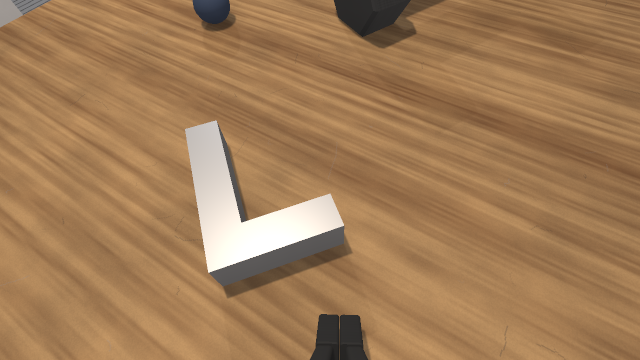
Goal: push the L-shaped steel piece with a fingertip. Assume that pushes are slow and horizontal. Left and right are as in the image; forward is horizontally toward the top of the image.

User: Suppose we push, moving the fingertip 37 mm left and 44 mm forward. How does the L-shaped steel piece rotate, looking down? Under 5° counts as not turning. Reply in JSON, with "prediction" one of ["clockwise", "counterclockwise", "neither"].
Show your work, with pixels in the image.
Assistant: The push goes from (339, 327) to (269, 241).
In the image, it goes mostly up.
The center of mass is at (243, 207).
The push's line passes through the center of mass.
Pushing up, through the center of mass, slides it with almost no turn.
Answer: {"prediction": "neither"}

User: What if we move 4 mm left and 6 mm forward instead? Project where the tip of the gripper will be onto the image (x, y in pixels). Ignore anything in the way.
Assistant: (331, 315)

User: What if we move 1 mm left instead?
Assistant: (337, 327)

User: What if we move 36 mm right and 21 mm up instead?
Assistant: (425, 317)
